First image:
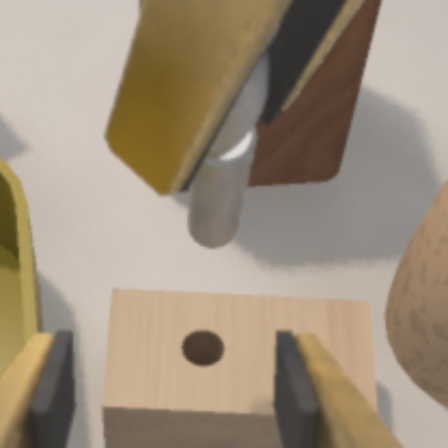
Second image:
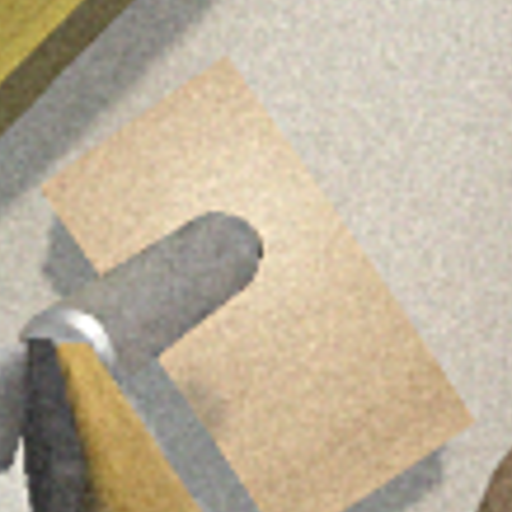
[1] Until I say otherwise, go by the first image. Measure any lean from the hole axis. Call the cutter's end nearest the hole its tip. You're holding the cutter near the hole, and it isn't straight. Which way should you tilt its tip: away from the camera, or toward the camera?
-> toward
